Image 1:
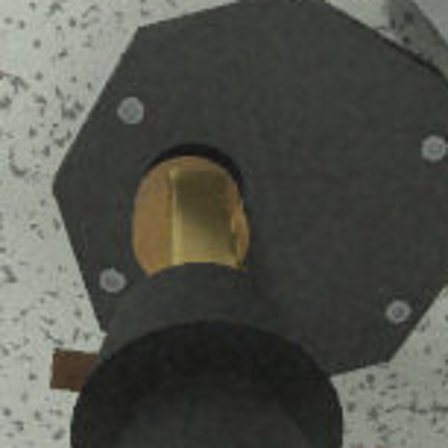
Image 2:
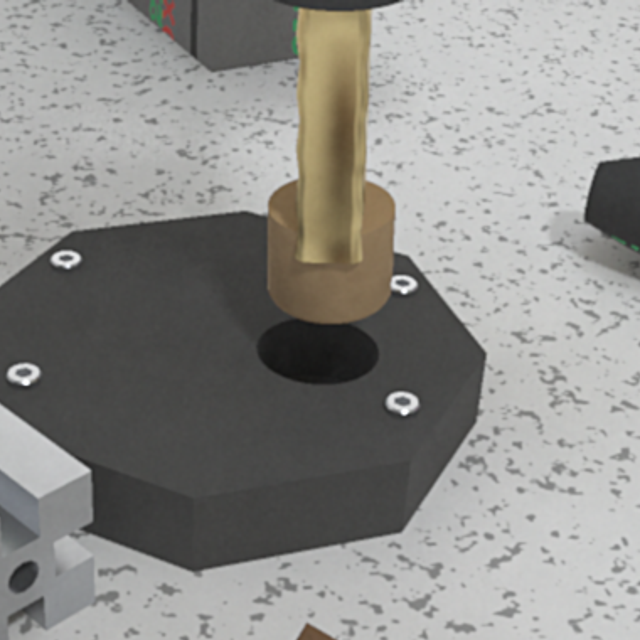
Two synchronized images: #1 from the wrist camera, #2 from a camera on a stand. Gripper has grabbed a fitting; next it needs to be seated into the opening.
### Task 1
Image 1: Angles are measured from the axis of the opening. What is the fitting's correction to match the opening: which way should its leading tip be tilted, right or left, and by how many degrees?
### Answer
Right, 2.6 degrees
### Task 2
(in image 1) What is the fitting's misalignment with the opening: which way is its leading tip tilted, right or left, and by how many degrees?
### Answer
Left, 2.6 degrees
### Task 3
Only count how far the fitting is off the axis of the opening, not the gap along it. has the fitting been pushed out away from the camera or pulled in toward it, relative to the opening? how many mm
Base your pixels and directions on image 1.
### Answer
pulled in toward the camera, 2 mm
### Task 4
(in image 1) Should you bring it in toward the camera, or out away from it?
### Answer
Out away from it
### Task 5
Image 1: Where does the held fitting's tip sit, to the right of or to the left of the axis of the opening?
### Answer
Left
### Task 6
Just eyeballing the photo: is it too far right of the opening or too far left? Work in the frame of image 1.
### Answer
It's too far left.
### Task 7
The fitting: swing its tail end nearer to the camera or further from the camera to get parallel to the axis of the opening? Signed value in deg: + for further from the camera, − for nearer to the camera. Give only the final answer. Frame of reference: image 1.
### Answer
1.4
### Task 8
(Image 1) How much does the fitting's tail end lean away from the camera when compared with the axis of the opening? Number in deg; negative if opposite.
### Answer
-1.4
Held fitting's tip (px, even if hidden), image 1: (187, 205)
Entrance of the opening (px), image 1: (193, 192)
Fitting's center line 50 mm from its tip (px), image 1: (202, 376)
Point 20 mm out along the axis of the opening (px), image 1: (191, 243)
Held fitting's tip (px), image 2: (329, 291)
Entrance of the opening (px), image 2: (317, 350)
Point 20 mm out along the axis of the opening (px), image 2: (327, 221)
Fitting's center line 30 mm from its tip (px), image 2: (334, 80)
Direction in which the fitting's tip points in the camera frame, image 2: [0.00, 0.80, 0.60]
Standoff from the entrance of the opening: 11 mm
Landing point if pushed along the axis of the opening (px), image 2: (324, 358)
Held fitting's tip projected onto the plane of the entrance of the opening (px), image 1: (189, 180)
